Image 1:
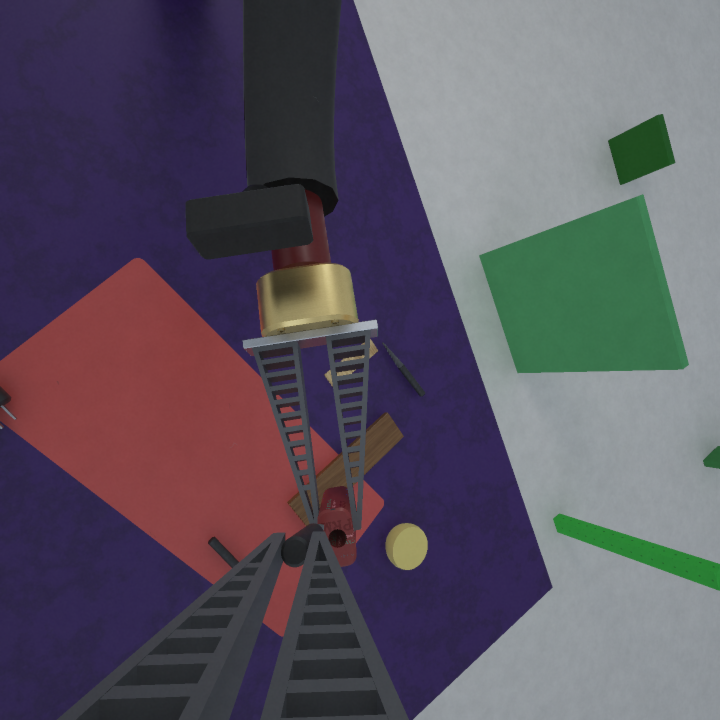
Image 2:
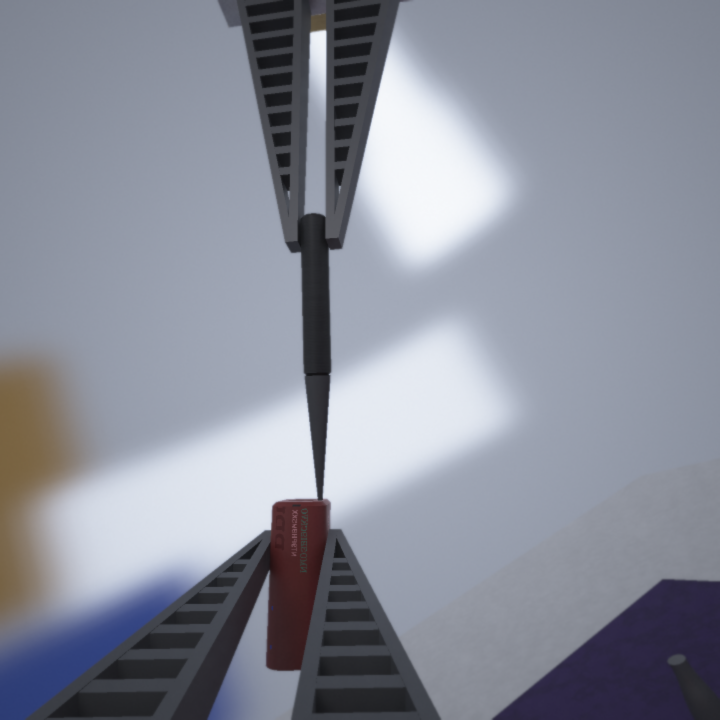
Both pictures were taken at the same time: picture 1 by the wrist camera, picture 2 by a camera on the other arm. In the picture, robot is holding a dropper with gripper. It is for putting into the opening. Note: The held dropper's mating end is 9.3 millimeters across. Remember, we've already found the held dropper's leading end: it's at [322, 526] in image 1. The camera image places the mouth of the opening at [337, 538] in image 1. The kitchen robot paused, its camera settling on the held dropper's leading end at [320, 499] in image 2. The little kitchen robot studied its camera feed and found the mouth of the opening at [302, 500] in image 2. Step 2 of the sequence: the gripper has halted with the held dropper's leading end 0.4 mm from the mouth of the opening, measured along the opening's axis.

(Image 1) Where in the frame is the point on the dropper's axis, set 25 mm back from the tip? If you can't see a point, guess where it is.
[317, 530]
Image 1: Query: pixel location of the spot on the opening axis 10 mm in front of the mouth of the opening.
[336, 545]
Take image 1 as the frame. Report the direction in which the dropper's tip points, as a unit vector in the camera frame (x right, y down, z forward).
[0.01, 0.27, 0.96]
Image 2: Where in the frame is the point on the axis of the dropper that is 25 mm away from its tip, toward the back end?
[318, 428]
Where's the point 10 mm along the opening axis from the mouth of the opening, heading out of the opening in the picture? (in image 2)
[302, 472]
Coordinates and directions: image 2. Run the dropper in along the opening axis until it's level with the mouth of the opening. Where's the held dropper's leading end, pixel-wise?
[320, 500]
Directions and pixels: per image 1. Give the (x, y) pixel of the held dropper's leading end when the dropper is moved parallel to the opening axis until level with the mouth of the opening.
[322, 525]
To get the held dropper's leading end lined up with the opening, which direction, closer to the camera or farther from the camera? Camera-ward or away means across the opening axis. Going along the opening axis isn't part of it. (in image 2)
Farther
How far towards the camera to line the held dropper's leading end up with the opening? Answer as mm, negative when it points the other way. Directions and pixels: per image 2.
-9
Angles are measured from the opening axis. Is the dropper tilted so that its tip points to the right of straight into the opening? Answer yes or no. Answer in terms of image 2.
yes
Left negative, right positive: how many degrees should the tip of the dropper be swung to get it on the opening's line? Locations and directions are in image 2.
-2°
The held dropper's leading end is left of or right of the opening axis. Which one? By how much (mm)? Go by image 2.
6 mm right
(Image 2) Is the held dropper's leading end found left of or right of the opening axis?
Right
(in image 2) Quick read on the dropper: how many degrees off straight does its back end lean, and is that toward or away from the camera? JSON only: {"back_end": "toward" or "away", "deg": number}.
{"back_end": "toward", "deg": 14}
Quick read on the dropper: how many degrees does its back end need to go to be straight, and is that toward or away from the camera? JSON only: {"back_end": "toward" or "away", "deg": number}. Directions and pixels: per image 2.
{"back_end": "away", "deg": 14}
